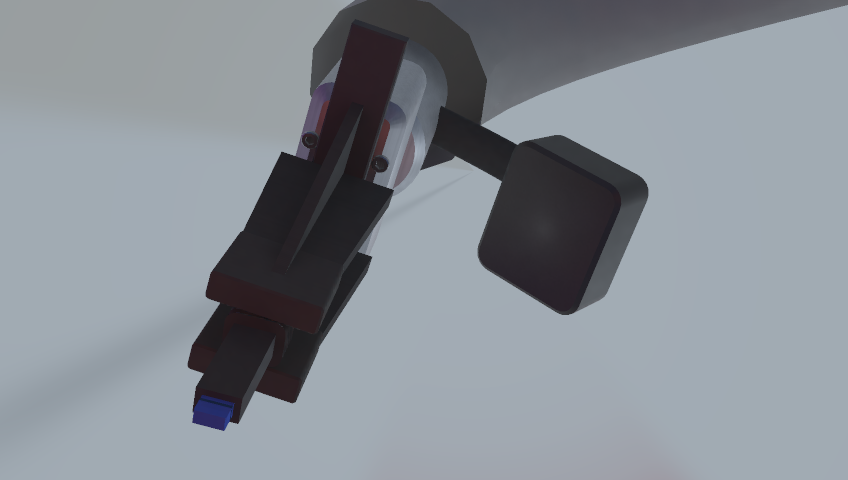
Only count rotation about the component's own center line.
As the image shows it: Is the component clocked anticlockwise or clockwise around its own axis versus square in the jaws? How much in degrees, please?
5° anticlockwise
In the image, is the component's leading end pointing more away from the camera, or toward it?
Toward
